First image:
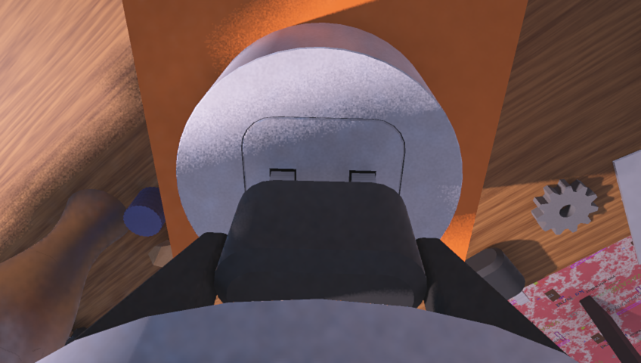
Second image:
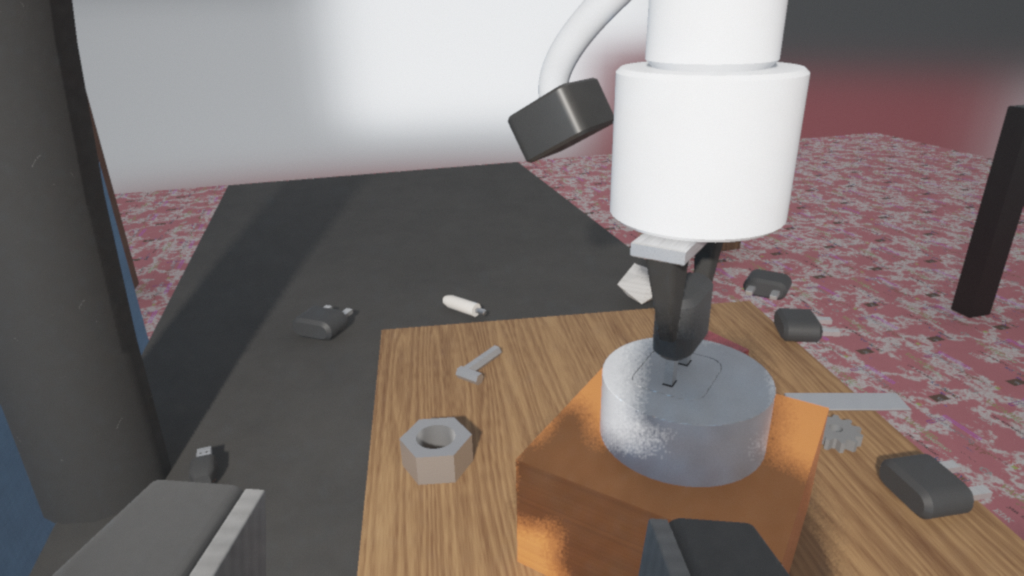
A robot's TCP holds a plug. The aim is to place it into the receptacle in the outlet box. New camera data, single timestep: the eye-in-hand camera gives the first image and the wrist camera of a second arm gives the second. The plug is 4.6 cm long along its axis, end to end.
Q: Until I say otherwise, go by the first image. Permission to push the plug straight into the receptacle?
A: Yes. It's lined up and straight, so slide it straight in.
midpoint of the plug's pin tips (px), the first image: (322, 177)
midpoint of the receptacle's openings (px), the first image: (322, 177)
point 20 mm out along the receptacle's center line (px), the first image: (321, 219)
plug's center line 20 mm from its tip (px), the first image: (321, 219)
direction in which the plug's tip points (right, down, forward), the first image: [0.01, -0.50, 0.87]
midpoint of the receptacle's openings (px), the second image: (677, 372)
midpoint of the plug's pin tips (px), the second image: (677, 371)
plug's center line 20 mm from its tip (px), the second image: (681, 335)
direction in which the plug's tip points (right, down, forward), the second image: [0.02, 0.92, 0.40]
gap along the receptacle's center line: 0.2 mm
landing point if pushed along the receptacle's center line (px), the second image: (677, 371)
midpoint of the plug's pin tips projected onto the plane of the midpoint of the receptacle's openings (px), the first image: (322, 177)
